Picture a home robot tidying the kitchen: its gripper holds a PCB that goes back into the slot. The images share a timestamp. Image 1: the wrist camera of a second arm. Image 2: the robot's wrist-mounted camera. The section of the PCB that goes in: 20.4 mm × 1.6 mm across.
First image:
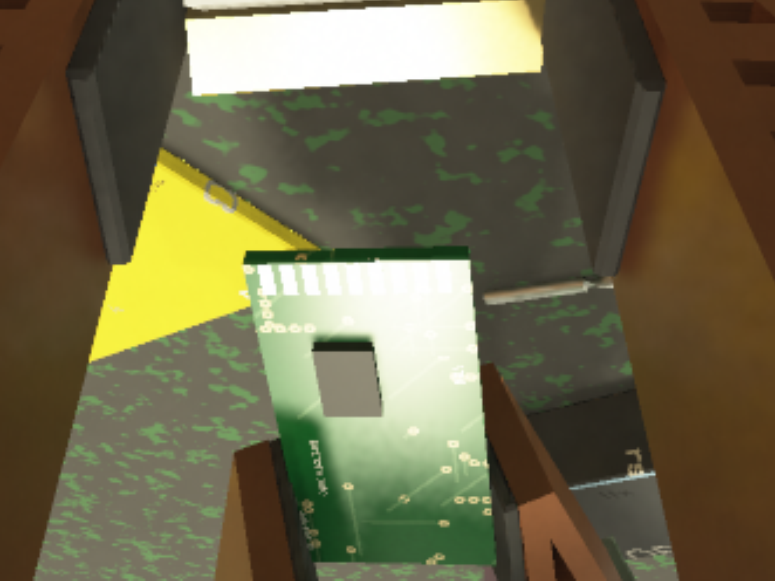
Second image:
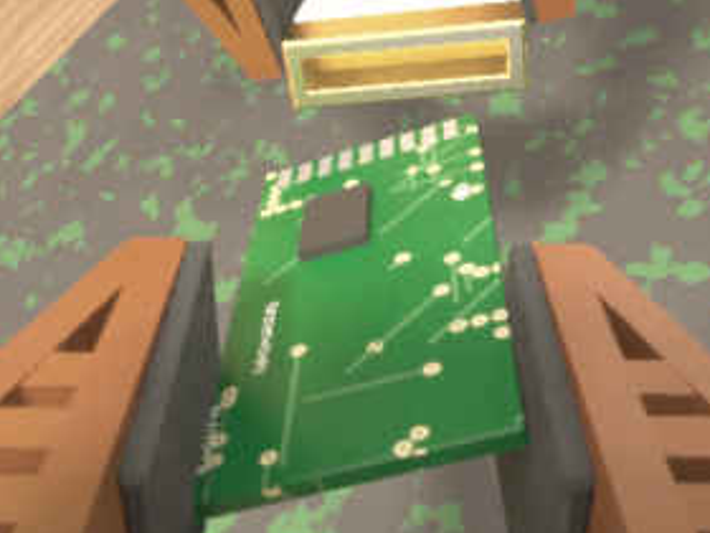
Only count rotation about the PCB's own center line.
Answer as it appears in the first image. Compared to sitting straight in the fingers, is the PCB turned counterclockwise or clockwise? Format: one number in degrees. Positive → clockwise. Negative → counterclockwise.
20
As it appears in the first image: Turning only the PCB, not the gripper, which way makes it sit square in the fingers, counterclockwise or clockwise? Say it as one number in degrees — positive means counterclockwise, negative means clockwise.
20
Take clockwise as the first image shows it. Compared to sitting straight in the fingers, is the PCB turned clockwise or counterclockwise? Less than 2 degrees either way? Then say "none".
clockwise
